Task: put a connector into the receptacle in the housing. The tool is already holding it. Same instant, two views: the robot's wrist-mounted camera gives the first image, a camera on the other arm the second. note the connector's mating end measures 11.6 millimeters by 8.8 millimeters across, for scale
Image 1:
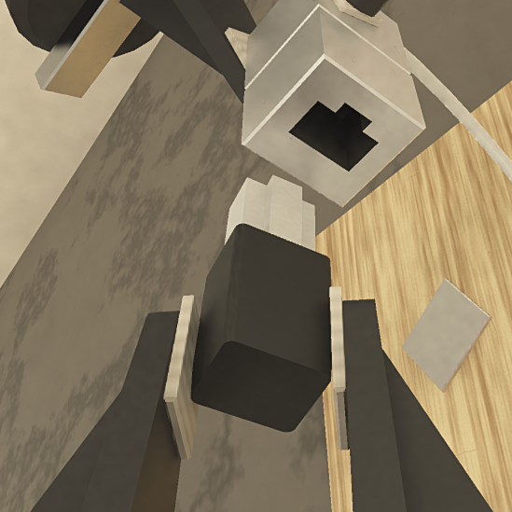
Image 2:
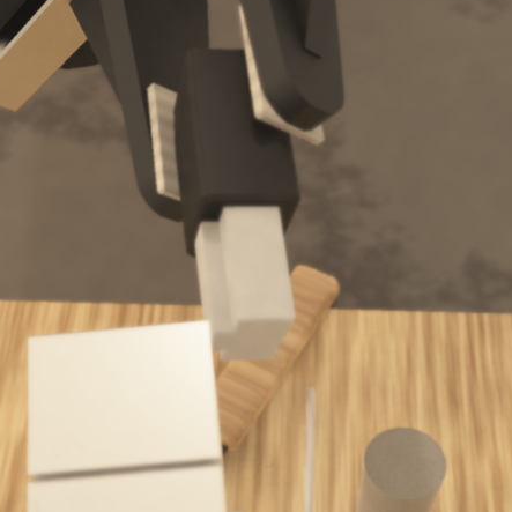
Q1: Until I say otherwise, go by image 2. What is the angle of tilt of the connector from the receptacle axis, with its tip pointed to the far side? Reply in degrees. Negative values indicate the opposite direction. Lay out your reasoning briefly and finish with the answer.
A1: Tip at [256, 341]
30 mm back along its center line: [228, 129]
If it were straight, that would be at [234, 138]
The difference has a component of 9.5 px to the near side
At about 4.99 px/mm, that's 9.5 / 4.99 = 1.9 mm
Its rear end leans asin(1.9 / 30) = 4° that way, so its tip points to the far side
Answer: 4

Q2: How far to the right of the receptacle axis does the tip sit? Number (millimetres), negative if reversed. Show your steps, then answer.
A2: Tip at [256, 341], receptacle at [129, 366]
Gap along the axis ≈ 1.7 mm
Pushed straight in, it lands at [258, 354]
Its miss has a component of 128.9 px right
Scale that way ≈ 8.57 px/mm
Offset = 128.9 / 8.57 = 15.0 mm
Answer: 15.0

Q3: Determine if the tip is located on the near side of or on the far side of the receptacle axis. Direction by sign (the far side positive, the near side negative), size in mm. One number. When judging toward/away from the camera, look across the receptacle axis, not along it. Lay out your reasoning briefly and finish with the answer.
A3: Image 2: tip at [256, 341], receptacle at [129, 366]
Image 1: tip at [272, 206], receptacle at [333, 137]
Let g be the gap along the axis, d the offset away from image 2's camera, and s the offset to the right in image 2
s ≈ 15.0 mm
In image 2 it looks 2.2 mm out along the axis: 0.9 g - 0.44 d + 0.03 s = 2.2
In image 1 it looks 9.7 mm out along the axis: 0.56 g + 0.57 d + 0.6 s = 9.7
Solving: g = 1.7 mm, d = -0.5 mm
Answer: -0.5

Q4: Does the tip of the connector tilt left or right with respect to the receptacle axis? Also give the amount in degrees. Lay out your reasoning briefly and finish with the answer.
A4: Tip at [256, 341]
30 mm back along its center line: [228, 129]
If it were straight, that would be at [234, 138]
The difference has a component of 6.3 px left
At about 7.7 px/mm, that's 6.3 / 7.7 = 0.8 mm
Its rear end leans asin(0.8 / 30) = 2° that way, so its tip points right
Answer: 2° right

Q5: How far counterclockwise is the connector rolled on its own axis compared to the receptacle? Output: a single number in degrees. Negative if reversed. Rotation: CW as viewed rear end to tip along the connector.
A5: 12

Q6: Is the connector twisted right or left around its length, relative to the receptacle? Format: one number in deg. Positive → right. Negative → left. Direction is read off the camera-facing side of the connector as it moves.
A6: 12
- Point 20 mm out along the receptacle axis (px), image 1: [343, 222]
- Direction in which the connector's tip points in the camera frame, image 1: [-0.02, -0.55, 0.83]
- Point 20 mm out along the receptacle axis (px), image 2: [123, 223]
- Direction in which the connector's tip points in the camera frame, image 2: [0.10, 0.92, -0.38]
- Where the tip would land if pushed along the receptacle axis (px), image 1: [272, 199]

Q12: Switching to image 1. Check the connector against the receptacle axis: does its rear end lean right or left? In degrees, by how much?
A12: 2° left

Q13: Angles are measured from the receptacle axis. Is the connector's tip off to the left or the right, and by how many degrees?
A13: The right, 2°
